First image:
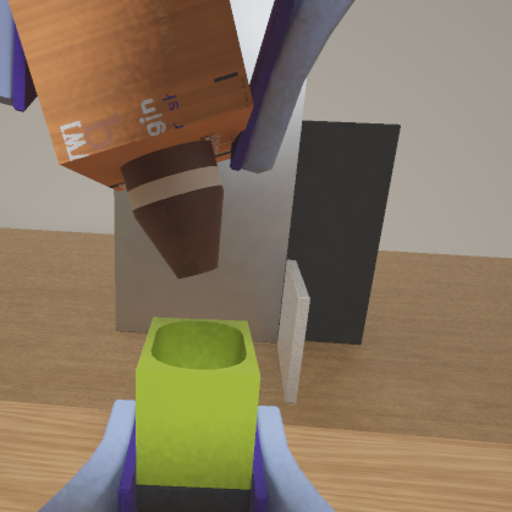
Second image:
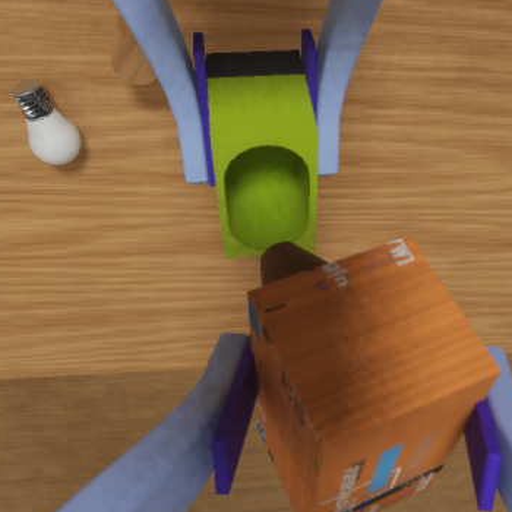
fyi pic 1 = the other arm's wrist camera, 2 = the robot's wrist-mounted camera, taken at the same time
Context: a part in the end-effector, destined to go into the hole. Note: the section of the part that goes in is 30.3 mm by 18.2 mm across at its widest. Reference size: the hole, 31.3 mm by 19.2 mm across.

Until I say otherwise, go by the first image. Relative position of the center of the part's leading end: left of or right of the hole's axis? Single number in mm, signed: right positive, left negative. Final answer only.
-1
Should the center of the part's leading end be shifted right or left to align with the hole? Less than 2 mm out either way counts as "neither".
neither
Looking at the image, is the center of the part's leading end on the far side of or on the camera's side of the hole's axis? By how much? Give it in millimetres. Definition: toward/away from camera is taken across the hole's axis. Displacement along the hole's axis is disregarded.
6 mm to the far side
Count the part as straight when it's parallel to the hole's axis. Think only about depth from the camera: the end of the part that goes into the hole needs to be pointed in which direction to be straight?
Away from the camera
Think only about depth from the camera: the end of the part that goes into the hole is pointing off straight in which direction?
Toward the camera
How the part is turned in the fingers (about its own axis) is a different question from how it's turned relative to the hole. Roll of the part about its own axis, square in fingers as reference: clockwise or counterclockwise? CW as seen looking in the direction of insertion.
clockwise
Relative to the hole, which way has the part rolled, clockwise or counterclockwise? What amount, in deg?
1 degree counterclockwise
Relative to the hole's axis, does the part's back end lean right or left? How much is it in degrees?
17 degrees left
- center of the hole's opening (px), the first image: [199, 342]
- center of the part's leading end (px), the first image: [198, 272]
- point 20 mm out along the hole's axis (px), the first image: [203, 246]
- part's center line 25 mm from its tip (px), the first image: [165, 151]
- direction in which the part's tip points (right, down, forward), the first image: [0.26, 0.94, 0.22]
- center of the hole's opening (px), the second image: [268, 201]
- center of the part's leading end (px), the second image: [278, 262]
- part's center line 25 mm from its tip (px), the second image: [326, 352]
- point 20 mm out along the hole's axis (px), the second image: [276, 264]
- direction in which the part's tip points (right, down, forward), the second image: [-0.44, -0.77, 0.46]
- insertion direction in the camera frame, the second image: [-0.15, -0.76, 0.63]
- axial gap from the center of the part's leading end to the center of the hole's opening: 14 mm
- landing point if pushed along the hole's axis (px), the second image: [272, 221]
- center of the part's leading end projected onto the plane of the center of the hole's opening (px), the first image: [195, 333]
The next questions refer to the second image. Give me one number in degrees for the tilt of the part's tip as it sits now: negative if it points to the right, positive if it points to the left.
+17°
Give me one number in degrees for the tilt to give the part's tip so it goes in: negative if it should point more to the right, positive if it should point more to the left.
-17°
